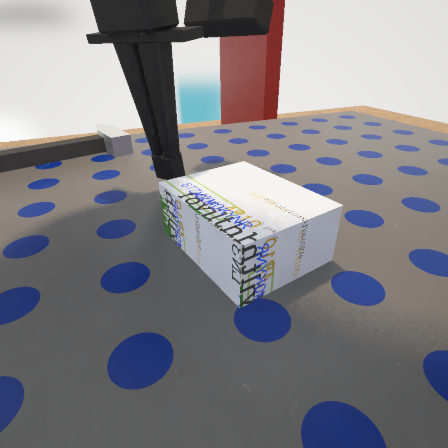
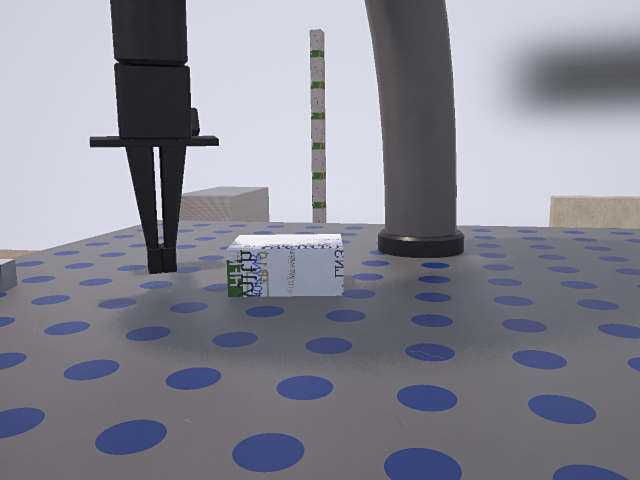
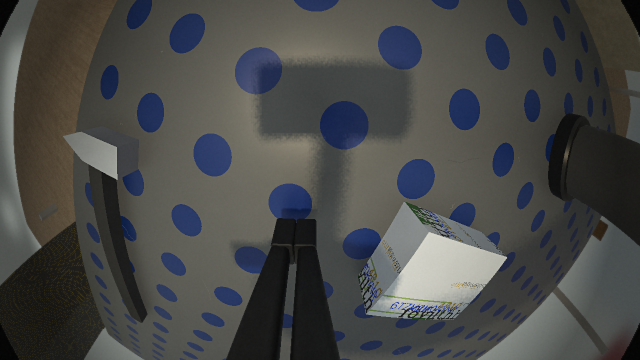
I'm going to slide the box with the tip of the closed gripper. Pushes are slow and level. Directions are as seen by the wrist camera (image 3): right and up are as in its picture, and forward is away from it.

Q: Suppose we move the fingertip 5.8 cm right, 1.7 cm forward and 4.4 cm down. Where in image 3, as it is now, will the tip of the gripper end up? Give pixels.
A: (385, 282)

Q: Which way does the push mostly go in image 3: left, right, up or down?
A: right

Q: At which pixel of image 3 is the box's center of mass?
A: (435, 270)

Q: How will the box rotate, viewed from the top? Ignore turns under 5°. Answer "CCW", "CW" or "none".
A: CCW

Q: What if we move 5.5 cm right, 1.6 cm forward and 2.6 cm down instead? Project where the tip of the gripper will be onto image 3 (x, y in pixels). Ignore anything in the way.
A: (383, 259)

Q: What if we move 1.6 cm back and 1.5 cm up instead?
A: (292, 205)
